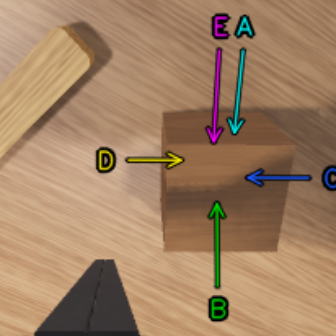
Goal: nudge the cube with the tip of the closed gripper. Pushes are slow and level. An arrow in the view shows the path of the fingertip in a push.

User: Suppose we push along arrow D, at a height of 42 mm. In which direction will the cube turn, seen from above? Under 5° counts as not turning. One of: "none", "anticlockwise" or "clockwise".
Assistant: clockwise
